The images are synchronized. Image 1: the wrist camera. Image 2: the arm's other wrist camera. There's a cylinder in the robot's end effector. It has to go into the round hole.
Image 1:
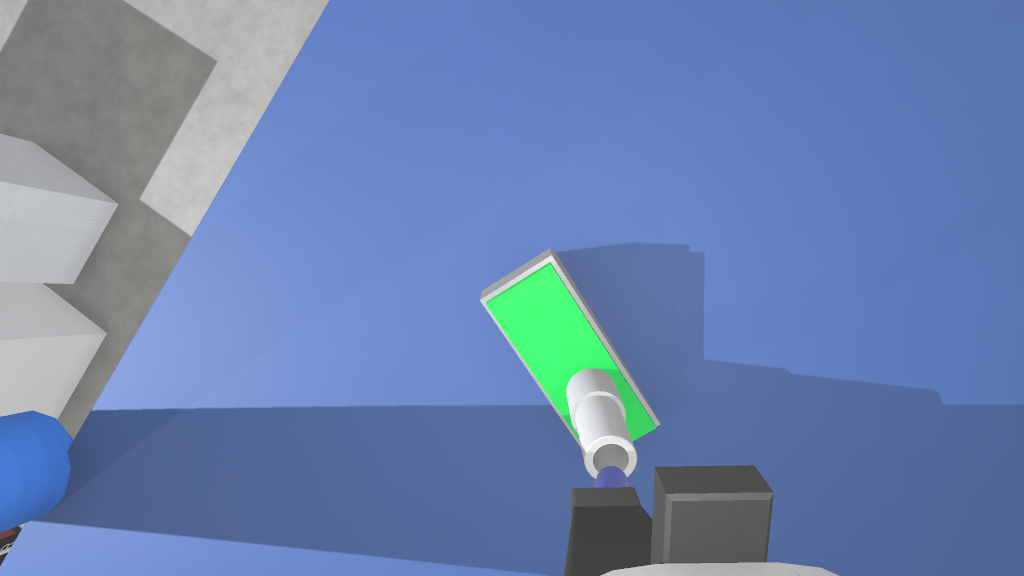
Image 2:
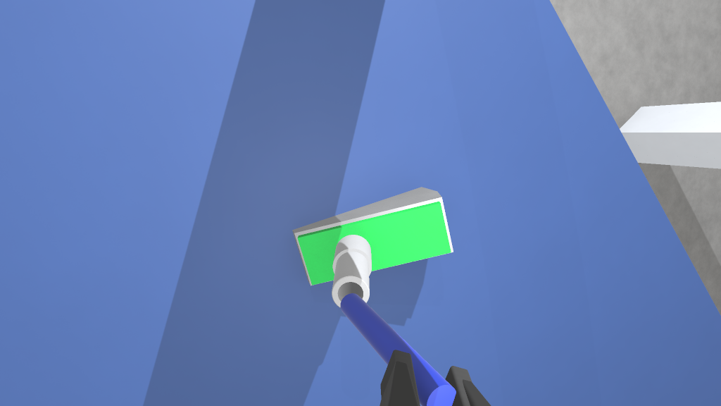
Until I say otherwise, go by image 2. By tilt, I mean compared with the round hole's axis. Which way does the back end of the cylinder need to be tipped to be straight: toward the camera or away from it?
The back end needs to be tipped away from the camera.

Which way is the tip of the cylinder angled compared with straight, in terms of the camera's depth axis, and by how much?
Away from the camera, 6°

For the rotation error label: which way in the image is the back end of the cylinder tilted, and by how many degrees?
Right, 22°

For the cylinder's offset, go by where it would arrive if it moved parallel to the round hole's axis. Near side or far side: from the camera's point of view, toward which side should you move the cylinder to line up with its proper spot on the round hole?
Far side
